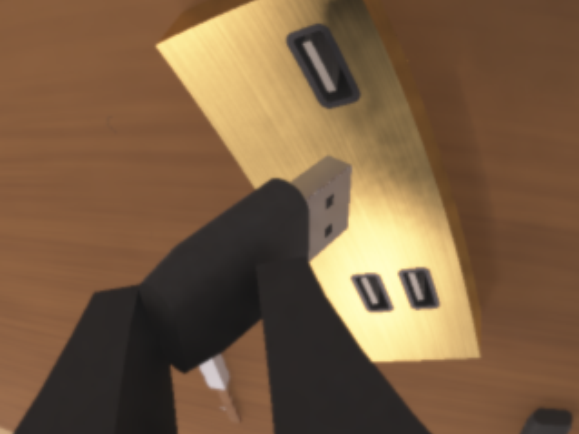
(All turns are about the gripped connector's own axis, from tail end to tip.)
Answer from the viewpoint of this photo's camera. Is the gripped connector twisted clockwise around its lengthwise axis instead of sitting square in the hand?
Yes
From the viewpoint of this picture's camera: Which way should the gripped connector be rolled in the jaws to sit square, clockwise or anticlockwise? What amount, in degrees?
Anticlockwise, 7 deg
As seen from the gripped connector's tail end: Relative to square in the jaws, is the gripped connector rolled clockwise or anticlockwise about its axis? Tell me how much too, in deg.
Clockwise, 7 deg
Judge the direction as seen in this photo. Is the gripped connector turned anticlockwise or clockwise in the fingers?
Clockwise
